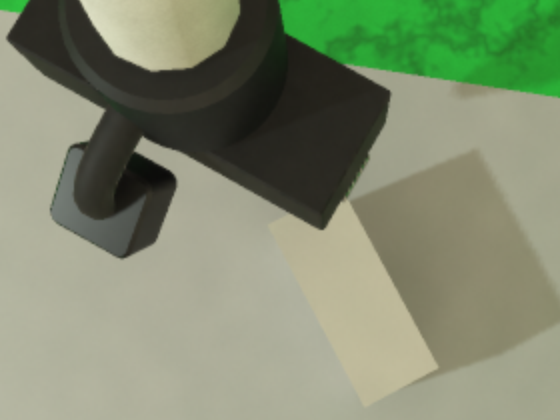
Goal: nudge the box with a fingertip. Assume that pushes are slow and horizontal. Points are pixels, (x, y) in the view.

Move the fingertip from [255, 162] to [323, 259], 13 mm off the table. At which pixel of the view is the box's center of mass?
[352, 299]

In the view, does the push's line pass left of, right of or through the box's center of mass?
Through it

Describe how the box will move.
It slides along with almost no turn.
